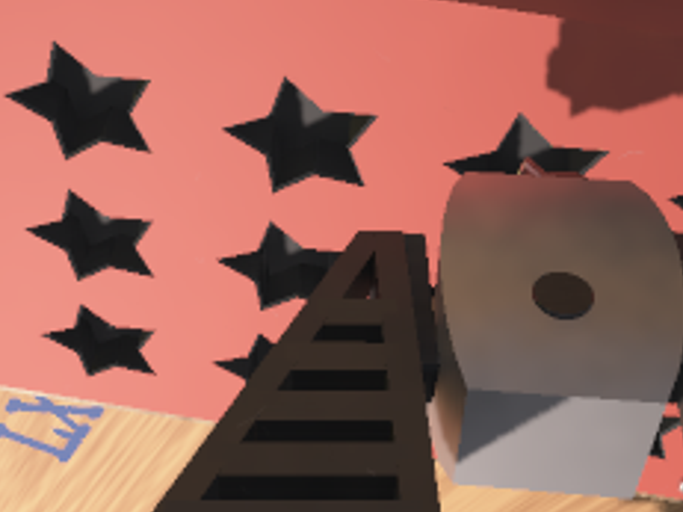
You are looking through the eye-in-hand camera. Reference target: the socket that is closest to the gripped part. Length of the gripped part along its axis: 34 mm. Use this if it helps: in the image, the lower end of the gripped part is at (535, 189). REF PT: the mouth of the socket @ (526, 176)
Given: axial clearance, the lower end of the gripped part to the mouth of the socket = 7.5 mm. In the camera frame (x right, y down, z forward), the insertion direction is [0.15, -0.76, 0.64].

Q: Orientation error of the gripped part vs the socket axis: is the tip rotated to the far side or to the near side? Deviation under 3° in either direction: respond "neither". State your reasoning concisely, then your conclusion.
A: If it were straight, the gripped part would be seen about 45° from end-on
It's seen about 40° from end-on
Its back end leans 45 - 40 = 5° to the near side, so its tip points to the far side
Answer: Far side

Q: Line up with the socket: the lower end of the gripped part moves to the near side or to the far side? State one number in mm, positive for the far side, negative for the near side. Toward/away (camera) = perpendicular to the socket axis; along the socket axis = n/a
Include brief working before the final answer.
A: Tip at (535, 189), socket at (526, 176)
Gap along the axis ≈ 7.5 mm
Pushed straight in, it lands at (535, 141)
Its miss has a component of 35.4 px to the near side
Scale that way ≈ 6.54 px/mm
Offset = 35.4 / 6.54 = 5.4 mm
Answer: 5.4

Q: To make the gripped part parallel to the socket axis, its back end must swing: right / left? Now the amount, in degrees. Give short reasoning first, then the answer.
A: Tip at (535, 189)
30 mm back along its center line: (551, 413)
If it were straight, that would be at (534, 428)
The difference has a component of 16.4 px right
At about 11.69 px/mm, that's 16.4 / 11.69 = 1.4 mm
Its back end leans asin(1.4 / 30) = 3° that way, so its tip points left
Answer: Left, 3°

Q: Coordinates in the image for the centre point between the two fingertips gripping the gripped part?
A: (530, 251)

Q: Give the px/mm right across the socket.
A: 9.0

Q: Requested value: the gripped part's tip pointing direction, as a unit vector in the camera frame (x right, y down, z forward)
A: [0.11, -0.70, 0.70]

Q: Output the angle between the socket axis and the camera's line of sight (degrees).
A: 44°
